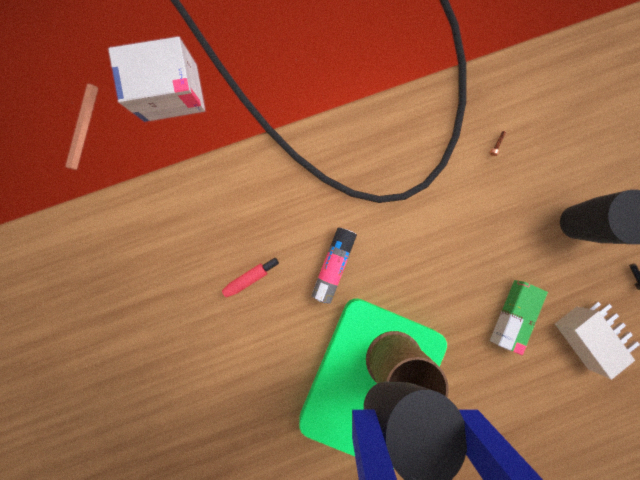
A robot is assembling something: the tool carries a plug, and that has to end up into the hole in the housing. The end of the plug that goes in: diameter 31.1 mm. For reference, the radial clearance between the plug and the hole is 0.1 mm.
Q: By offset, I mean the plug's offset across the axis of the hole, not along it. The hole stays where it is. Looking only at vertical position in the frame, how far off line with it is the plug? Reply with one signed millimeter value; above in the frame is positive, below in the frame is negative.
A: -5.6 mm
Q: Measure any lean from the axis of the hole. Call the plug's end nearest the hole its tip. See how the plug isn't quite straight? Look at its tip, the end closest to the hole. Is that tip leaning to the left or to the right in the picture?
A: Left
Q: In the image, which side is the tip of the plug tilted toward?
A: Left
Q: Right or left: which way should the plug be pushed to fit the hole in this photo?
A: It should be pushed to the right.
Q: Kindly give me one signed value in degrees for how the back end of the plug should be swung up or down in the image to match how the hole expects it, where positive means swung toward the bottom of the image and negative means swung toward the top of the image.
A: +13°
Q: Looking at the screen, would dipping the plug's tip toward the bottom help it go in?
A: No
